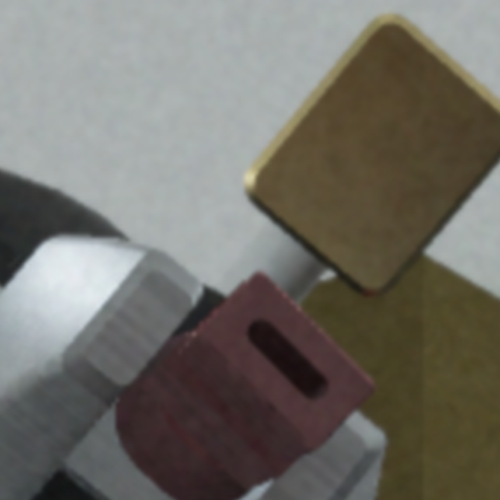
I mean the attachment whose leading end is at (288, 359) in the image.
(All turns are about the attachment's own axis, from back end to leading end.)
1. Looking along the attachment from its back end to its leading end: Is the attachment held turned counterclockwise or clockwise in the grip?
counterclockwise

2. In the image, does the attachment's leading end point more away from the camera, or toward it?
toward
